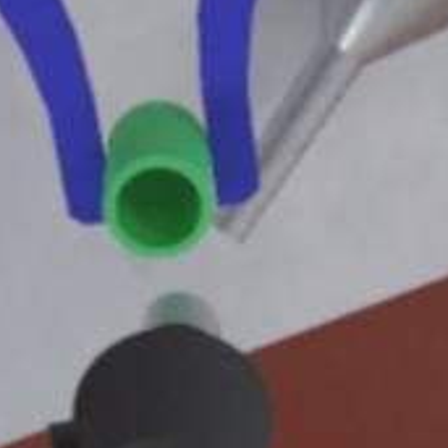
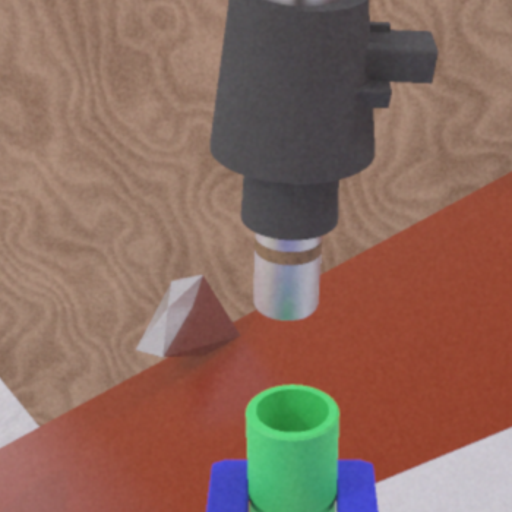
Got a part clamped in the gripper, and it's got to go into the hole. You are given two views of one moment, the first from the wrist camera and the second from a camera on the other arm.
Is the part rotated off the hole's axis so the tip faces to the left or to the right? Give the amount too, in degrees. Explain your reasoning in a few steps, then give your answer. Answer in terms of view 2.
Tip at [285, 303]
30 mm back along its center line: [293, 126]
If it were straight, that would be at [284, 124]
The difference has a component of 8.7 px to the right
At about 6.89 px/mm, that's 8.7 / 6.89 = 1.3 mm
Its tail end leans asin(1.3 / 30) = 2° that way, so its tip points to the left
=> Left, 2°
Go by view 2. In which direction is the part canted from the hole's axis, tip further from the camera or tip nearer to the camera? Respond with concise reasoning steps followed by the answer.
Tip at [285, 303]
30 mm back along its center line: [293, 126]
If it were straight, that would be at [284, 124]
The difference has a component of 2.4 px nearer to the camera
At about 2.46 px/mm, that's 2.4 / 2.46 = 1.0 mm
Its tail end leans asin(1.0 / 30) = 2° that way, so its tip points further from the camera
=> Further
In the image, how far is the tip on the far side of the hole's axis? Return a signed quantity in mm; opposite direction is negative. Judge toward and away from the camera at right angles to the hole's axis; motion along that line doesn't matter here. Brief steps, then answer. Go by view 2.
View 2: tip at [285, 303], hole at [292, 410]
View 1: tip at [180, 327], hole at [158, 208]
Let g be the gap along the axis, d the offset away from view 2's camera, and s the offset to the right in view 2
s ≈ -1.1 mm
In view 2 it looks 17.4 mm out along the axis: 0.81 g + 0.59 d = 17.4
In view 1 it looks 15.6 mm out along the axis: 0.37 g + 0.92 d + 0.13 s = 15.6
Solving: g = 12.8 mm, d = 12.0 mm
=> 12.0
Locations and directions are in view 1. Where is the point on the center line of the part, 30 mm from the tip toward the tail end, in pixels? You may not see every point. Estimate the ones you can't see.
[171, 431]
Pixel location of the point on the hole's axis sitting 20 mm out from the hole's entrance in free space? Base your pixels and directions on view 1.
[158, 268]
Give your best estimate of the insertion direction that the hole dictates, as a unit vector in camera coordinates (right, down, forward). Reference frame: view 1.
[0.01, -0.52, 0.85]
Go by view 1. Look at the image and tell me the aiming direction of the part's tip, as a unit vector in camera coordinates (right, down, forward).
[0.06, -0.50, 0.87]
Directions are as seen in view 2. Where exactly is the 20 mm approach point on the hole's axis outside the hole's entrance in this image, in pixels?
[292, 302]
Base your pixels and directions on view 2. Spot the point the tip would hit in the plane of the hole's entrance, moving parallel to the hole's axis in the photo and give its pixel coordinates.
[286, 369]
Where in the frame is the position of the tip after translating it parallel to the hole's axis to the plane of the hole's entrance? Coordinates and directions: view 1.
[179, 286]
